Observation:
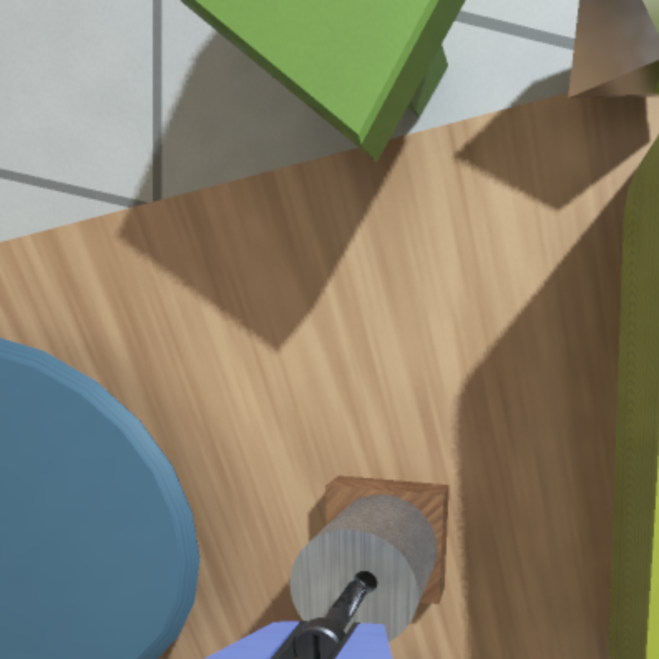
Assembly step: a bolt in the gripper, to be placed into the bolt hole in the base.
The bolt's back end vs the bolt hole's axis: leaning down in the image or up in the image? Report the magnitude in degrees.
0°

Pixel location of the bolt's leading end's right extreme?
x=367, y=589

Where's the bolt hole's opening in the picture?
x=365, y=582

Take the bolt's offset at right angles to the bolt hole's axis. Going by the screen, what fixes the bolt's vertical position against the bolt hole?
Bring it lower

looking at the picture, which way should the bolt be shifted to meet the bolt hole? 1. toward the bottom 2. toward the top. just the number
1

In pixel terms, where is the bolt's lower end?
x=357, y=589

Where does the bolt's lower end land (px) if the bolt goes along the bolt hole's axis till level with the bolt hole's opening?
x=365, y=577
